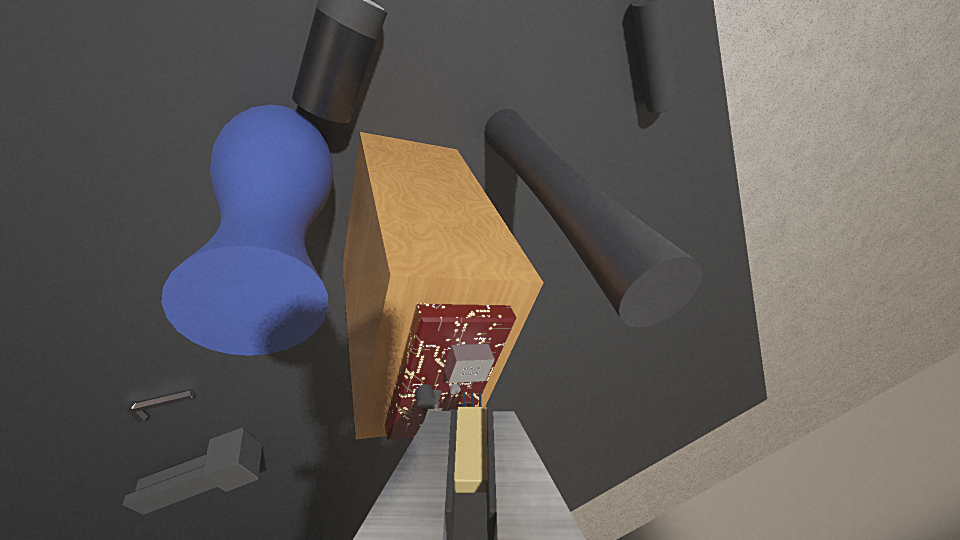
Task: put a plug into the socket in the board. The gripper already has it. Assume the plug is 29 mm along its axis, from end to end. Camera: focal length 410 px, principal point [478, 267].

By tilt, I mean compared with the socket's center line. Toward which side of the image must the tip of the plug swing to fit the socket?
Left
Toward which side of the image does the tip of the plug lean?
Right
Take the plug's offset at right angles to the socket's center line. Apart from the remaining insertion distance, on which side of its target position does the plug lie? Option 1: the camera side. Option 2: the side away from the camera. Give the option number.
1
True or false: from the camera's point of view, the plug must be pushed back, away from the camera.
True
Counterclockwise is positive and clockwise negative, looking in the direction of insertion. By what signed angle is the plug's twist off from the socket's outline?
+15°
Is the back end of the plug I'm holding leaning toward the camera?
Yes.
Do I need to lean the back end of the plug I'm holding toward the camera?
No.
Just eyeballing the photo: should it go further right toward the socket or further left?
It should go further right.
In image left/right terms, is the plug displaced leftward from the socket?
Yes
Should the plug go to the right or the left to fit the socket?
It should go to the right.
